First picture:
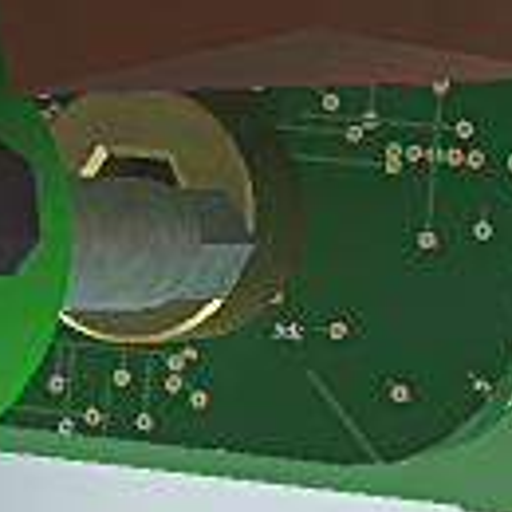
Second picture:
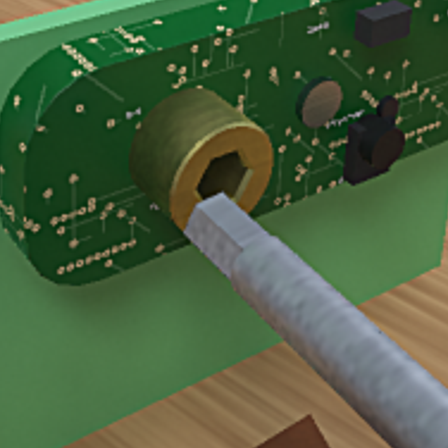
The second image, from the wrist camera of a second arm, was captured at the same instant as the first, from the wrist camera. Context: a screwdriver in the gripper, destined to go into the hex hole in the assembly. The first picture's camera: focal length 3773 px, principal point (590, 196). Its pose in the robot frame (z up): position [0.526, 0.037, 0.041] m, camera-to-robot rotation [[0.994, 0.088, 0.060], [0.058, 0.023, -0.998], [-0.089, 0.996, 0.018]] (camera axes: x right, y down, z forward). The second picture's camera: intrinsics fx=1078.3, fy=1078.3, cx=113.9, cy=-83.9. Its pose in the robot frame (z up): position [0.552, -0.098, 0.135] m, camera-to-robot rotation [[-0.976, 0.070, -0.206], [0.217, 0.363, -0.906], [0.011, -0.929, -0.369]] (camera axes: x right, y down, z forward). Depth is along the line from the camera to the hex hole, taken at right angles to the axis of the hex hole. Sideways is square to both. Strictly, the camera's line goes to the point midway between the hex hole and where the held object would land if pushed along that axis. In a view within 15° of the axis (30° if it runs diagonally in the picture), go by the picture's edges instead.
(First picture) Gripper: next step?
Twist the screwdriver 5° clockwise, as seen from its back end. Shift the screwdriver 2.0 mm toward the top of the picture and 7.4 mm further from the camera. Then push it straight in.
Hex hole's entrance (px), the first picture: (129, 213)
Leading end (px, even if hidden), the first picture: (199, 244)
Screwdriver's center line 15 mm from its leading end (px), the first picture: (108, 242)
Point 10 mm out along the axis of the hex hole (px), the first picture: (69, 213)
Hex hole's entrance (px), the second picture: (224, 181)
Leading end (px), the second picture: (207, 218)
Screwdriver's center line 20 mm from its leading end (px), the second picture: (314, 318)
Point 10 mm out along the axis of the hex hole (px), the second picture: (272, 222)
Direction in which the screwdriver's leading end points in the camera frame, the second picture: [-0.52, -0.33, 0.79]
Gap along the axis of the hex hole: 6.5 mm
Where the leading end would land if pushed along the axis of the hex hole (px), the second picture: (177, 190)
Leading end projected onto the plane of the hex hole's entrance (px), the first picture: (236, 243)
